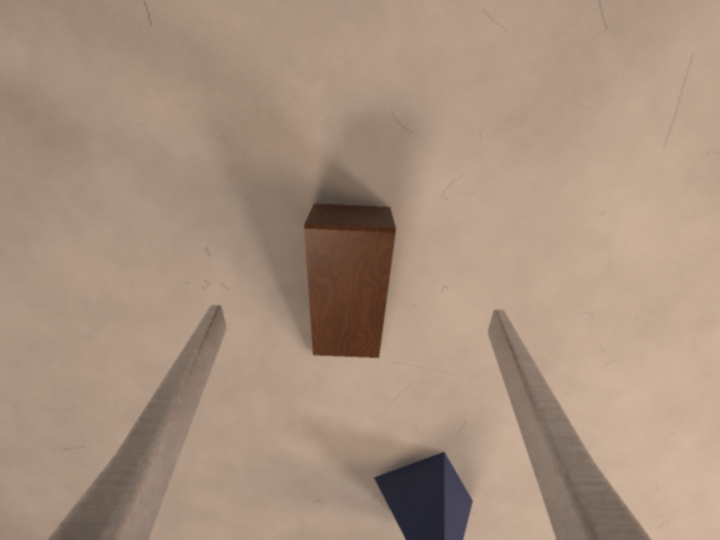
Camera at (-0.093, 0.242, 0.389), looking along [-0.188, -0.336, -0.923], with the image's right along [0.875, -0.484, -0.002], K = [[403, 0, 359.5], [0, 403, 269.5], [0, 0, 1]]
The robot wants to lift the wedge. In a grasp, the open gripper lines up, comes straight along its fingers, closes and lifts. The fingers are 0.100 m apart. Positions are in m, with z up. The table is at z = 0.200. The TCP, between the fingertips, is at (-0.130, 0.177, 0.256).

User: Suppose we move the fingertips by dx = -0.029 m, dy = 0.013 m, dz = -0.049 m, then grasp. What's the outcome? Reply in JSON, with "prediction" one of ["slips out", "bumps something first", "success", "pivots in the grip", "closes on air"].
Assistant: {"prediction": "success"}

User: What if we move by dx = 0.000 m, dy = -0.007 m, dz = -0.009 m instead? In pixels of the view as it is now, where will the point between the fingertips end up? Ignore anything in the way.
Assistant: (366, 320)

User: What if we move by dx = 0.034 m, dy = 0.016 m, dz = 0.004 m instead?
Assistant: (421, 244)

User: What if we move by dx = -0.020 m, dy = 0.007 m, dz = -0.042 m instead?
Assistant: (313, 280)

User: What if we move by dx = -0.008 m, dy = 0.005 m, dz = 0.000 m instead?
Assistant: (330, 316)

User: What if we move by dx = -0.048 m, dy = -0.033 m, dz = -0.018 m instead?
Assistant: (301, 397)

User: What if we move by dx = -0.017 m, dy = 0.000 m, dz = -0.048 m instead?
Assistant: (327, 284)

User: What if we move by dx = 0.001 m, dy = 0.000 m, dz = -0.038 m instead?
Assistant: (359, 276)

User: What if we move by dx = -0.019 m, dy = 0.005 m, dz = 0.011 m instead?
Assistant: (302, 344)
